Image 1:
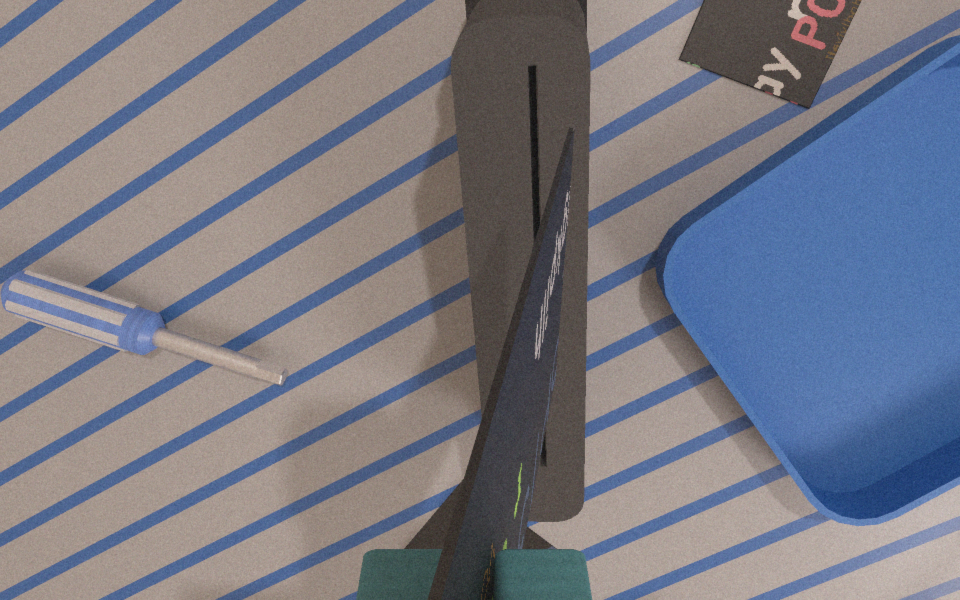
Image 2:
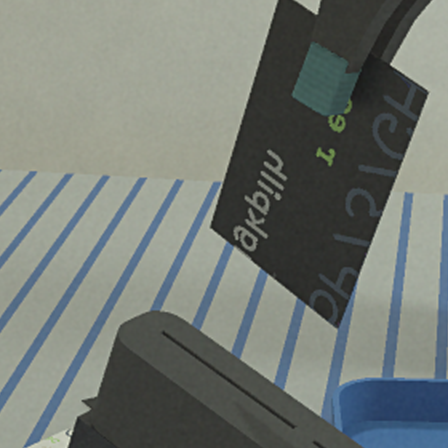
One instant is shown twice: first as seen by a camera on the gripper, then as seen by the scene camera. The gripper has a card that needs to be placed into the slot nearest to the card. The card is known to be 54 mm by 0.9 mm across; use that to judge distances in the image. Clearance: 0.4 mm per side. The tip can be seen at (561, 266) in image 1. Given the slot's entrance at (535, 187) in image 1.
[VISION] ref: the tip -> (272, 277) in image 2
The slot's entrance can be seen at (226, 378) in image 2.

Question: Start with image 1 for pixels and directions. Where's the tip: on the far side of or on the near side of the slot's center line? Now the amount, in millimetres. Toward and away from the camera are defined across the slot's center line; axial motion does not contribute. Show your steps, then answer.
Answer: Image 1: tip at (561, 266), slot at (535, 187)
Image 2: tip at (272, 277), slot at (226, 378)
Let g be the gap along the axis, d the offset away from image 1's camera, and s the offset to the right in image 1
s ≈ 5.9 mm
In image 1 it looks 14.2 mm out along the axis: 0.4 g + 0.92 d - 0.04 s = 14.2
In image 2 it looks 33.7 mm out along the axis: 0.82 g - 0.27 d + 0.5 s = 33.7
Solving: g = 37.3 mm, d = -0.5 mm
=> 0.5 mm to the near side
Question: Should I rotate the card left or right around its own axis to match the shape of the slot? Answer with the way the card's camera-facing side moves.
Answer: left
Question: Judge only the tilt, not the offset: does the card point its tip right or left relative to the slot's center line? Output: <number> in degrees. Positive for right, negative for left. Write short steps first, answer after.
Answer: Tip at (561, 266)
50 mm back along its center line: (515, 471)
If it were straight, that would be at (562, 464)
The difference has a component of 47.1 px left
At about 7.9 px/mm, that's 47.1 / 7.9 = 6.0 mm
Its tail end leans asin(6.0 / 50) = 7° that way, so its tip points right
=> 7
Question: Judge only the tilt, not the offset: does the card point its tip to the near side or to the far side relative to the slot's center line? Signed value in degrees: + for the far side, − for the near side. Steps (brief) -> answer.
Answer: Tip at (561, 266)
50 mm back along its center line: (515, 471)
If it were straight, that would be at (562, 464)
The difference has a component of 11.2 px to the far side
At about 5.62 px/mm, that's 11.2 / 5.62 = 2.0 mm
Its tail end leans asin(2.0 / 50) = 2° that way, so its tip points to the near side
=> -2
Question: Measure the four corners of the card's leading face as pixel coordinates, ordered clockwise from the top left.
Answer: (568, 134), (574, 135), (556, 372), (551, 371)
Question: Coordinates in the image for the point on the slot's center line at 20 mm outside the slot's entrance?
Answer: (532, 226)
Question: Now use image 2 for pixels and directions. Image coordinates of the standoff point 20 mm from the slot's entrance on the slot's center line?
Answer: (245, 327)
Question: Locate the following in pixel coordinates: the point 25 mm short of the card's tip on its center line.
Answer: (293, 213)
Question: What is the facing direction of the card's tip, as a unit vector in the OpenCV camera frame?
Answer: [-0.21, 0.76, 0.61]
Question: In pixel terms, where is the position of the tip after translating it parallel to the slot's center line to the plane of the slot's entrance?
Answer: (237, 371)
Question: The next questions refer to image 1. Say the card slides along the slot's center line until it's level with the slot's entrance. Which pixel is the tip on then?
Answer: (561, 185)
